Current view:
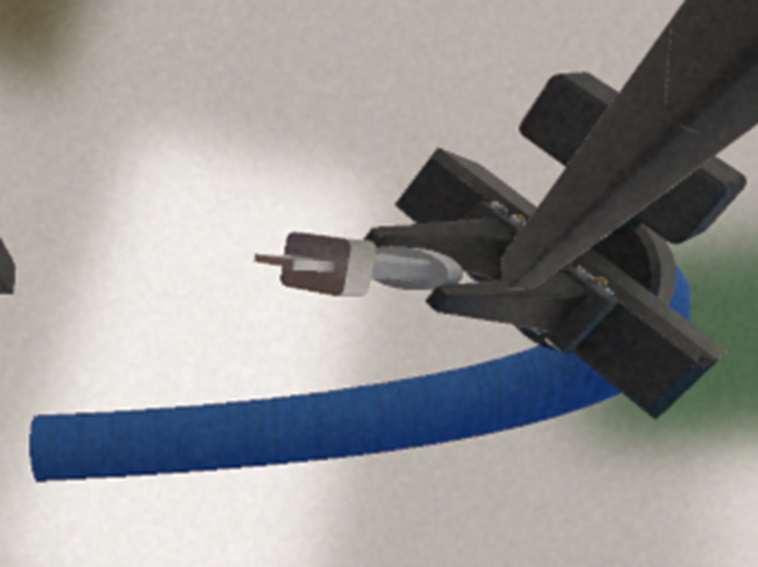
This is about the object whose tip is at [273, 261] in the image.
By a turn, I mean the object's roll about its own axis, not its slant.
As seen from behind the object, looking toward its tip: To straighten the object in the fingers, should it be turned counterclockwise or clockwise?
counterclockwise

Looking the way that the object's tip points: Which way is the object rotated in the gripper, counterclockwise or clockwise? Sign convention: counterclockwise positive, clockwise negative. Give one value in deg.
-30

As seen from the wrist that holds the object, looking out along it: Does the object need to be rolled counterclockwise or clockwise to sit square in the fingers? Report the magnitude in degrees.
30° counterclockwise
